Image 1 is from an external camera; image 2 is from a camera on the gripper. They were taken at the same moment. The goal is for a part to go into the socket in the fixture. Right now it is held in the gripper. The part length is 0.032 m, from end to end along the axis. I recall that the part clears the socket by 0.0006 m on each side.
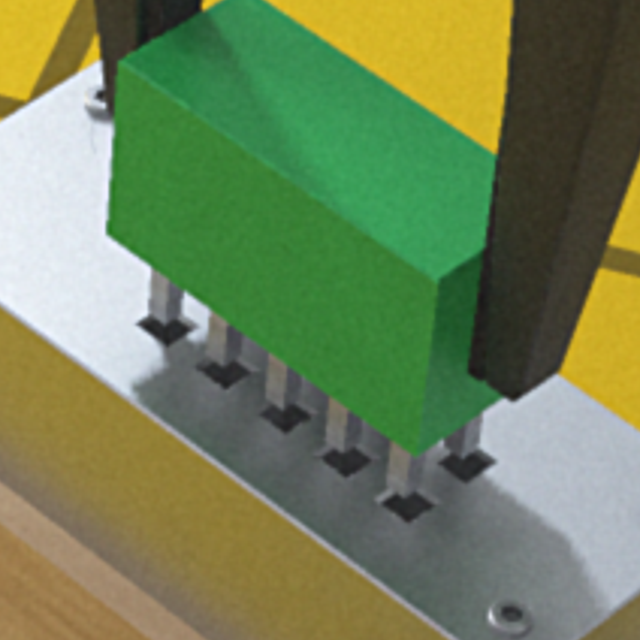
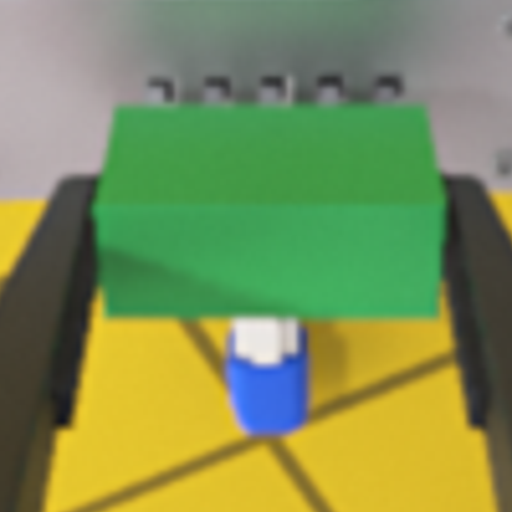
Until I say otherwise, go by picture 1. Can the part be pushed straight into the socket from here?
Yes. It's lined up and straight, so guide it straight in.
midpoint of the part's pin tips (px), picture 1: (311, 378)
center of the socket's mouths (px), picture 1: (314, 392)
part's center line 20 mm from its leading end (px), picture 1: (327, 226)
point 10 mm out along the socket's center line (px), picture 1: (323, 318)
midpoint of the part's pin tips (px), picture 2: (270, 120)
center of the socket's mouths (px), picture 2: (274, 114)
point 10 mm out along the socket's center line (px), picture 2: (275, 154)
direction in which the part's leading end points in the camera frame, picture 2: [0.00, -0.40, 0.92]
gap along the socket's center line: 1.4 mm
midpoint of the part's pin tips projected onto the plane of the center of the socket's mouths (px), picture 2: (270, 114)
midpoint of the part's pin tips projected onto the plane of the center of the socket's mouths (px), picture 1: (309, 388)
